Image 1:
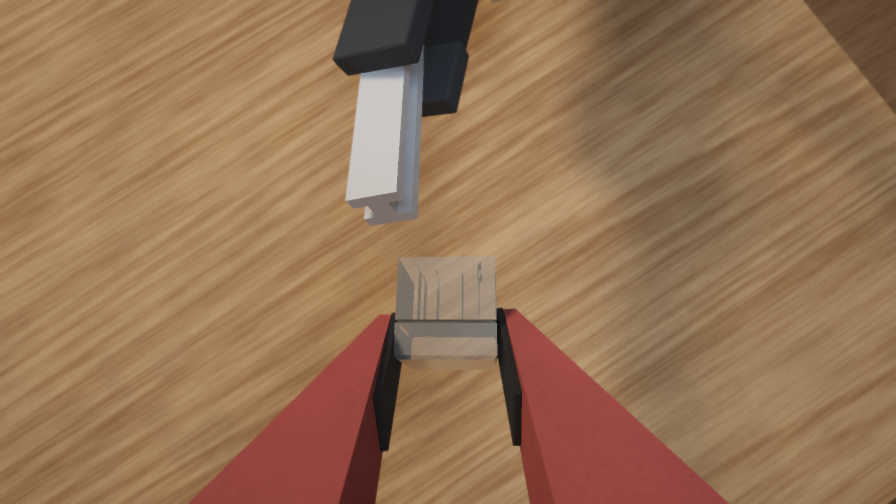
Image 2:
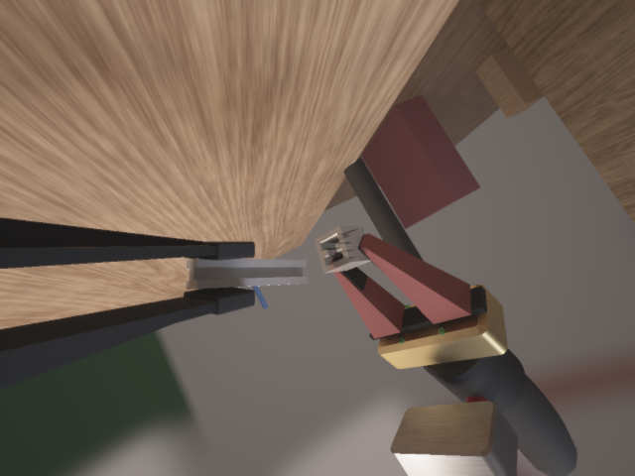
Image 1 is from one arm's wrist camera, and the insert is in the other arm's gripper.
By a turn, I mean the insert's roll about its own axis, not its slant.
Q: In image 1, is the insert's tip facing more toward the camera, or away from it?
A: Toward

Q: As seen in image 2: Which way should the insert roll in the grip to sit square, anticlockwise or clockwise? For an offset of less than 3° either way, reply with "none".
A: Clockwise
